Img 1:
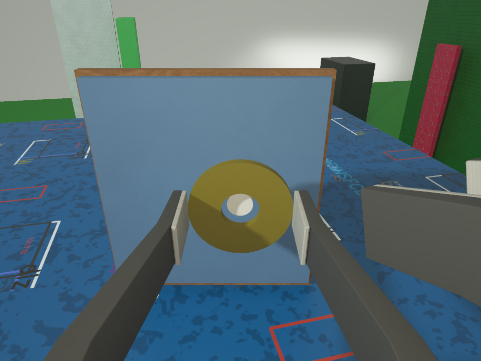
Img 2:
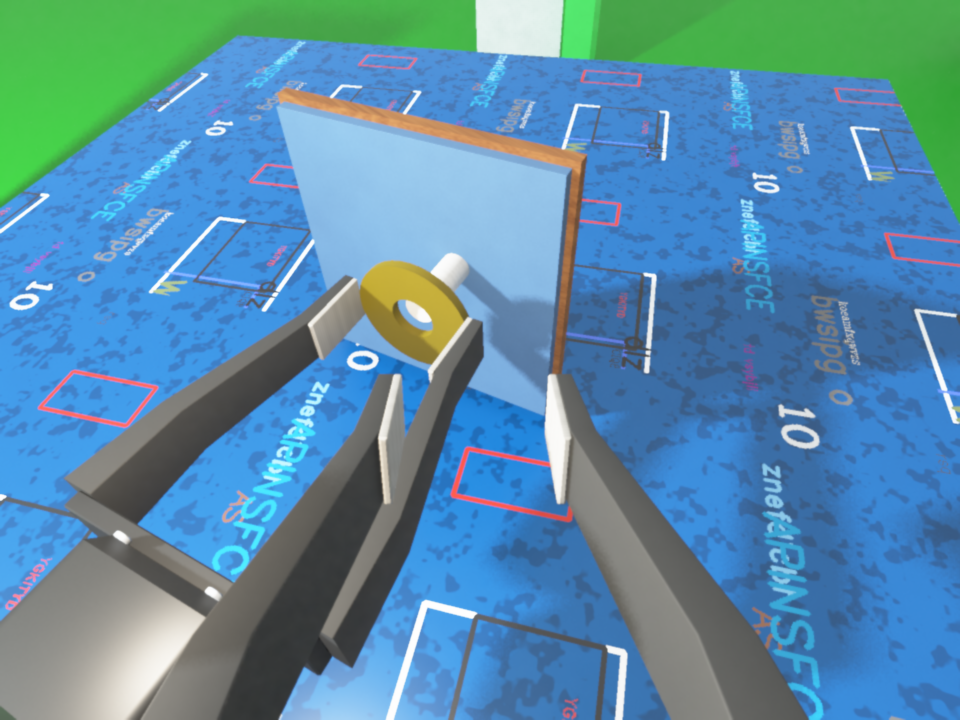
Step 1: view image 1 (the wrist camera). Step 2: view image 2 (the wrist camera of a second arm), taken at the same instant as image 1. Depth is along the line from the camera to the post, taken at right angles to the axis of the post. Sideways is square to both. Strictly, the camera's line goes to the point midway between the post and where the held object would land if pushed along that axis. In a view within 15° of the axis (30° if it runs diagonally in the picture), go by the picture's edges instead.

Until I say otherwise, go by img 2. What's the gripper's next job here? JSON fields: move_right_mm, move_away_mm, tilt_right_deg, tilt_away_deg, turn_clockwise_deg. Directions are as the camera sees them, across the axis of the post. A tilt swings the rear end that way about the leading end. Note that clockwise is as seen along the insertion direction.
{"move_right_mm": -0.2, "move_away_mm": 0.1, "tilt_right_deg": 0, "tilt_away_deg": 0, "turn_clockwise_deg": 0}
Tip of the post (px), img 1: (239, 204)
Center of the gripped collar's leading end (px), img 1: (240, 206)
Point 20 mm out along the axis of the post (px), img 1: (239, 228)
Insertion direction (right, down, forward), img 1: [0.00, -0.45, 0.89]
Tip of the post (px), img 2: (419, 309)
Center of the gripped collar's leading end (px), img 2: (417, 312)
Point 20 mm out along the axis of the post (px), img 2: (392, 341)
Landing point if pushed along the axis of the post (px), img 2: (420, 309)
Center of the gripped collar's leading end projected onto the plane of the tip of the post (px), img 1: (240, 204)
